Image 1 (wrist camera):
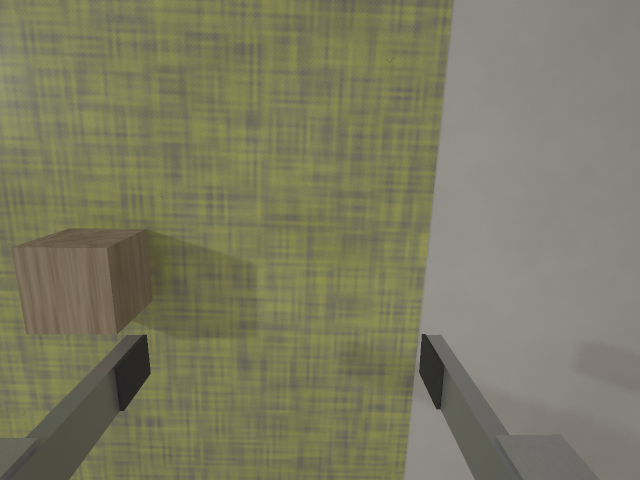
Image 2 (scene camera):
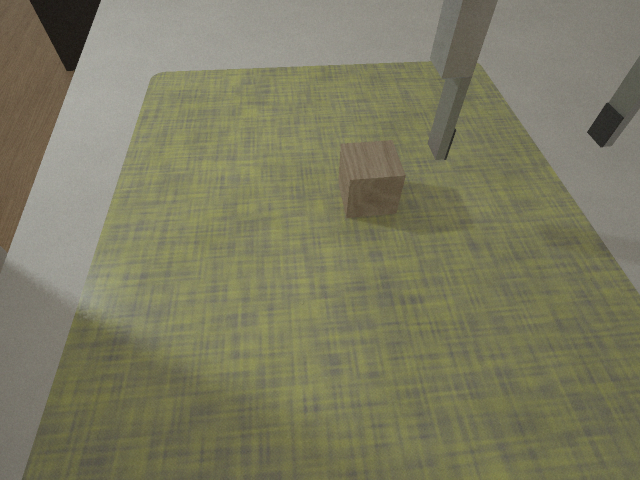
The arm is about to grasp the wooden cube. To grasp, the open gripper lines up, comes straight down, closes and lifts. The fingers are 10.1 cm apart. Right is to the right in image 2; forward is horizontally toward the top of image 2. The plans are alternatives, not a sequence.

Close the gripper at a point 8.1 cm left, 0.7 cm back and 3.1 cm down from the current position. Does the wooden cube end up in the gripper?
Yes

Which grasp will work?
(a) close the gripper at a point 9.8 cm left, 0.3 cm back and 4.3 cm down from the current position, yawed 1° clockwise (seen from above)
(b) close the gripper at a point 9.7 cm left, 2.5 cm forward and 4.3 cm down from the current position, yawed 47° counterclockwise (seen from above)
(a)

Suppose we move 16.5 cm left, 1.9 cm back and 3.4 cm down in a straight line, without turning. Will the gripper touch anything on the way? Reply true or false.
true

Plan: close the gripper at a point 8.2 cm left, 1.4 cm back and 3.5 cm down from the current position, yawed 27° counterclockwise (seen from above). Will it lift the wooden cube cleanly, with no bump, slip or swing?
No

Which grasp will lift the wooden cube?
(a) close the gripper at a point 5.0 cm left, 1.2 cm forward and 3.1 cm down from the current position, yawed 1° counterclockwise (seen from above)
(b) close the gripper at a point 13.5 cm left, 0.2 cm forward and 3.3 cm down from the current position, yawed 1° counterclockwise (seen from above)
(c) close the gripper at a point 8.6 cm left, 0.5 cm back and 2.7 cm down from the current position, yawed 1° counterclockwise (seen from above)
(c)

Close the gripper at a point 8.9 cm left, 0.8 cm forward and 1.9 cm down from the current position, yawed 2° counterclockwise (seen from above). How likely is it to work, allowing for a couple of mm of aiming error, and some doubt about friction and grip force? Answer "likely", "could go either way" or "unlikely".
could go either way

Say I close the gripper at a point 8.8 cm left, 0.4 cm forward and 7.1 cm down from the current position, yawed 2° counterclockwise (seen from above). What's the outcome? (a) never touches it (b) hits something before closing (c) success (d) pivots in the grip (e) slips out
b
